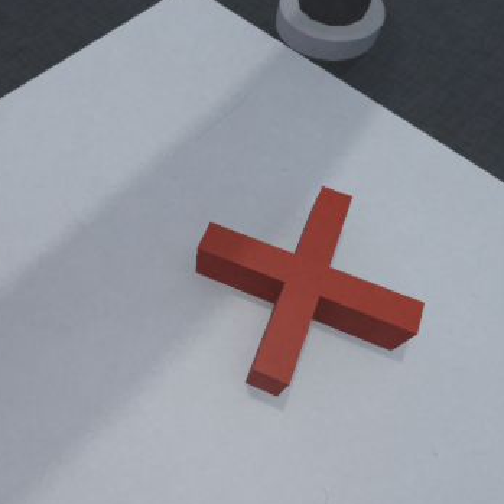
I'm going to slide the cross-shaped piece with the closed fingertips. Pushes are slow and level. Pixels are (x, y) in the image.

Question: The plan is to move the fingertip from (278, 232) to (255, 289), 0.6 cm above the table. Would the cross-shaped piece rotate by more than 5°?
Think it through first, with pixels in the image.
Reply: In the image, it goes mostly down.
The center of mass is at (300, 286). Projected to the push's height, it's at (296, 293).
The push's line passes left of the center of mass.
Pushing down, left of the center of mass, turns it counterclockwise.
Answer: Yes.
